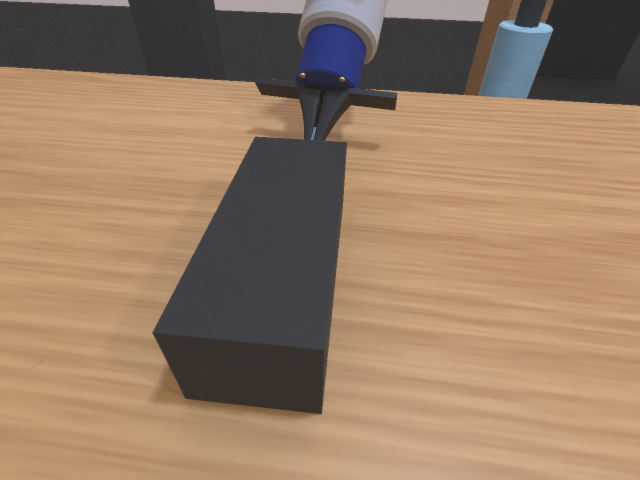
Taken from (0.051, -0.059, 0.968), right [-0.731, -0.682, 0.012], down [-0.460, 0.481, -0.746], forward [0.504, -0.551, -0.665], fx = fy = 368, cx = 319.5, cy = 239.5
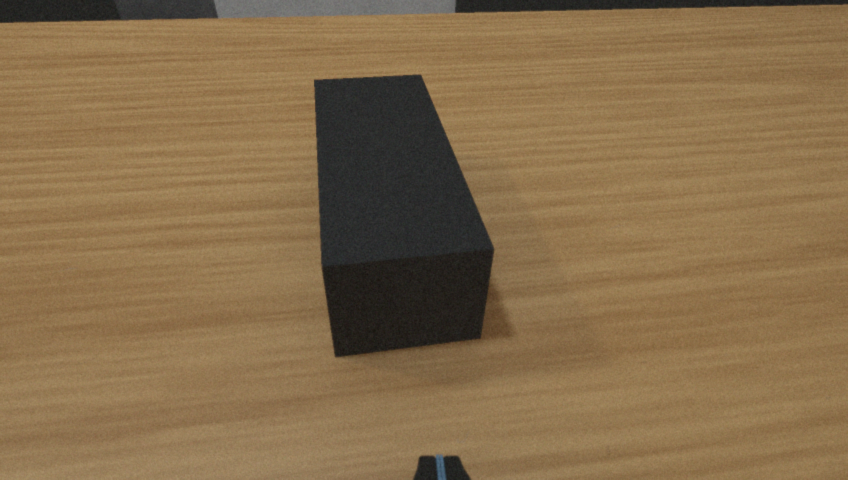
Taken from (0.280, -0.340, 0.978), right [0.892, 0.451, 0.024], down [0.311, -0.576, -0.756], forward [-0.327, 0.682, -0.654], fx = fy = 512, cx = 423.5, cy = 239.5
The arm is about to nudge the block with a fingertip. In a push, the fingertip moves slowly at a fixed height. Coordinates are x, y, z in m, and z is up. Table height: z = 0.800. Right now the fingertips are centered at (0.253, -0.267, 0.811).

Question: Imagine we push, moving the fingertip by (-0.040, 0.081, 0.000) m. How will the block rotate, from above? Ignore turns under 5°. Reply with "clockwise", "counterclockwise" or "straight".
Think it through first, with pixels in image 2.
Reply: The push goes from (439, 471) to (437, 276).
In image 2, it goes mostly up.
The center of mass is at (385, 190). Projected to the push's height, it's at (386, 214).
The push's line passes right of the center of mass.
Pushing up, right of the center of mass, turns it counterclockwise.
Answer: counterclockwise
